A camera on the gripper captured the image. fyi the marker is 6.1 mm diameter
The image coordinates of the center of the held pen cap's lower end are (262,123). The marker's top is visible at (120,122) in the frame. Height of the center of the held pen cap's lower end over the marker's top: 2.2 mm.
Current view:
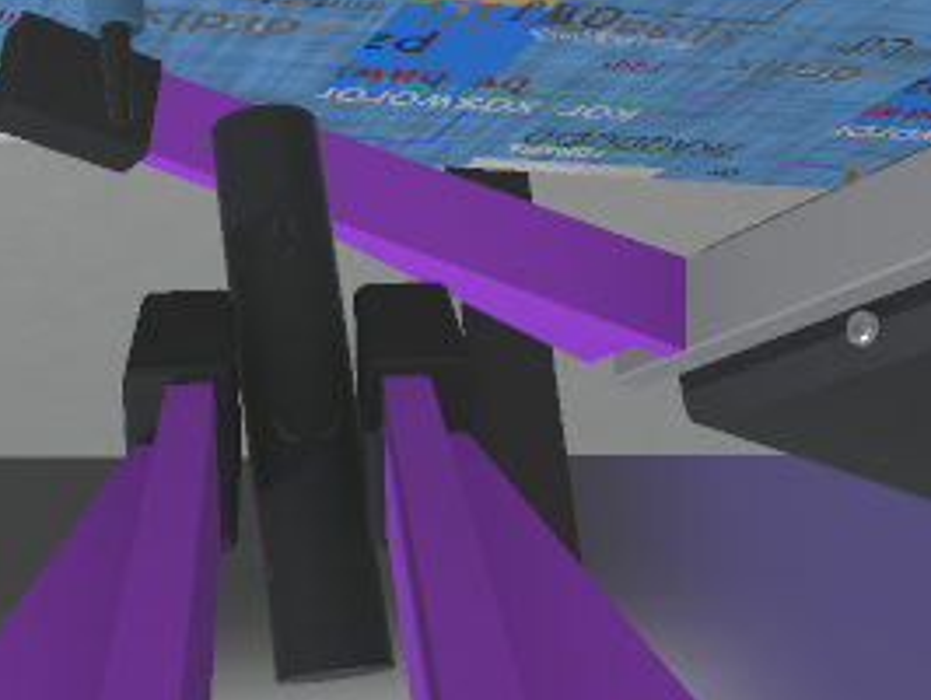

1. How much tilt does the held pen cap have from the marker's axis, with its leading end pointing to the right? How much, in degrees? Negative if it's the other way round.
-3
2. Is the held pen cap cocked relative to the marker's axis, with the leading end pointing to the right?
No
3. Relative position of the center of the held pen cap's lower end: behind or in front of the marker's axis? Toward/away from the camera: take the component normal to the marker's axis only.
In front
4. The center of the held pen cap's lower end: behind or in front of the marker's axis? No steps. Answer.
In front
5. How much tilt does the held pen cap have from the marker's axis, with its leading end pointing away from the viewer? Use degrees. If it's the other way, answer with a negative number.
1
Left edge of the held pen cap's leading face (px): (209,129)
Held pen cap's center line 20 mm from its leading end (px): (291,337)
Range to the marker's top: 16.4 cm
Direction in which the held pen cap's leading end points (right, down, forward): [-0.12, -0.92, 0.38]
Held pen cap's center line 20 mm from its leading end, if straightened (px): (279,339)
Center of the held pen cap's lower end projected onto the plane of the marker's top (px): (260,101)
